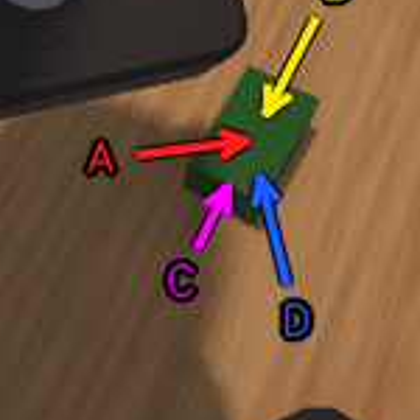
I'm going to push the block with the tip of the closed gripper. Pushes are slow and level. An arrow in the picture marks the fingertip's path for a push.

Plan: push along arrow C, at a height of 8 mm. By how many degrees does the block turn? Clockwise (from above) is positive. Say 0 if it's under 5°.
0
